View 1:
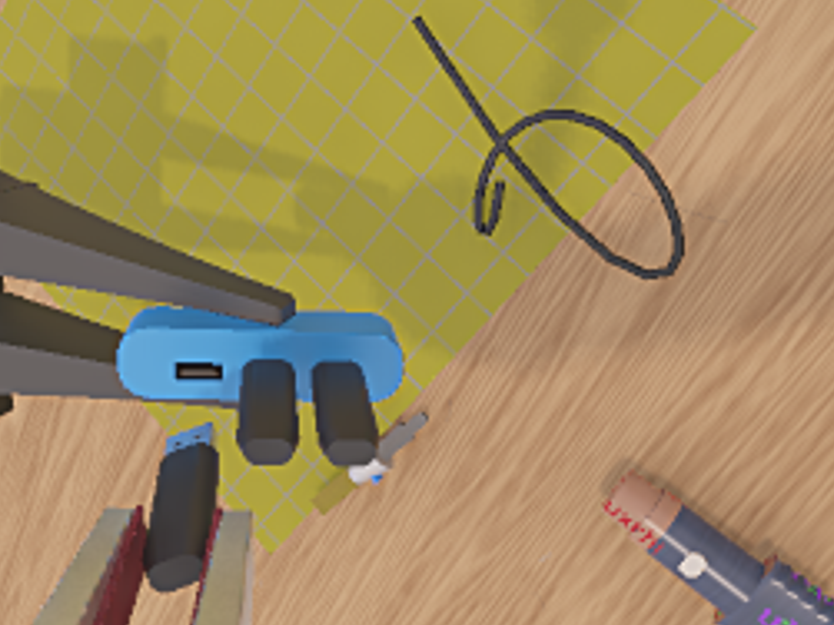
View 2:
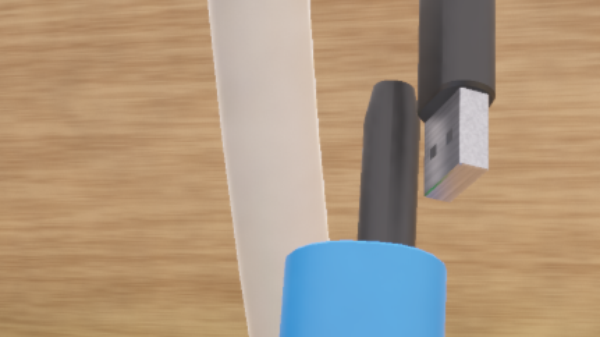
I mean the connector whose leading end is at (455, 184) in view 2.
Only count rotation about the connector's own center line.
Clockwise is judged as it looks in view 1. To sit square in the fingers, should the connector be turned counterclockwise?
no

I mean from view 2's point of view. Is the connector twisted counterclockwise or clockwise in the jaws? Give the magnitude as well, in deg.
clockwise, 20.9°
